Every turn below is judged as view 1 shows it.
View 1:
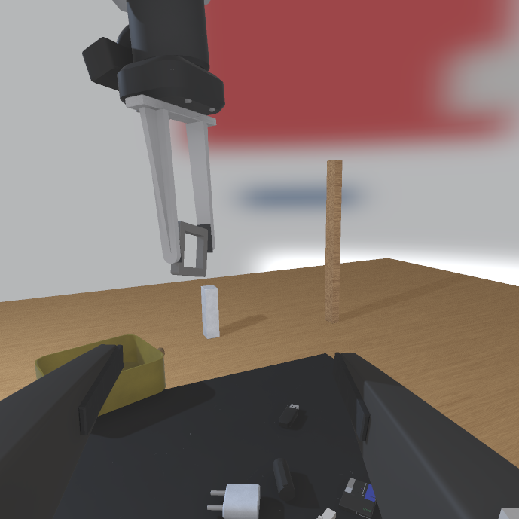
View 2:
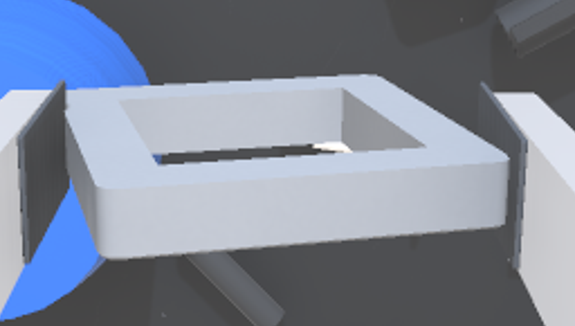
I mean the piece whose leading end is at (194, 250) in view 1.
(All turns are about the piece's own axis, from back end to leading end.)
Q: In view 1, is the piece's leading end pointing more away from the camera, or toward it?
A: toward
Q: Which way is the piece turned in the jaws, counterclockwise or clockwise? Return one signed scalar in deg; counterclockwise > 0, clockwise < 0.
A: -15
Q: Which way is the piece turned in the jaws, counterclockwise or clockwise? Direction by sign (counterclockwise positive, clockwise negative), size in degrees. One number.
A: -15
